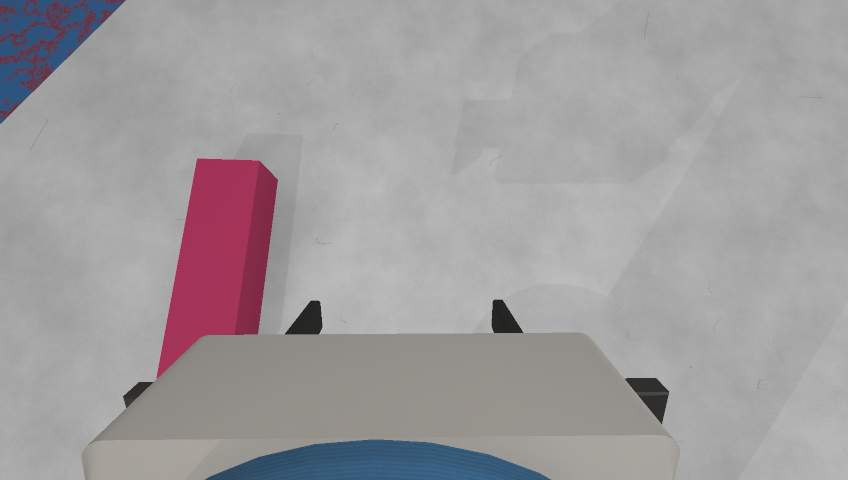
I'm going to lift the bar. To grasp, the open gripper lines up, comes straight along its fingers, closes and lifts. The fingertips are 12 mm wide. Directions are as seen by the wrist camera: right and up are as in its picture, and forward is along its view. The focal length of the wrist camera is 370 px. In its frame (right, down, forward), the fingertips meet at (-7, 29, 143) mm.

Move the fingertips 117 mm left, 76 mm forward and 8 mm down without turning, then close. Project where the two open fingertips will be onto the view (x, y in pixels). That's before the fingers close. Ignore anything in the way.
(159, 302) and (271, 302)

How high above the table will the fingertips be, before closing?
25 mm

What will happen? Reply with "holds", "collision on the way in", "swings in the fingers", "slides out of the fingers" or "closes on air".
holds

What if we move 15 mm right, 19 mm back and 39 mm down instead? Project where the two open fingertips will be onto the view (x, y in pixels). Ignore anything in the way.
(349, 443) and (546, 441)

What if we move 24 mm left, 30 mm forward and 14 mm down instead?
(288, 331) and (429, 330)

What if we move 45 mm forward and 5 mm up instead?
(346, 286) and (476, 286)

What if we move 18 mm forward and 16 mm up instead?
(333, 270) and (484, 269)
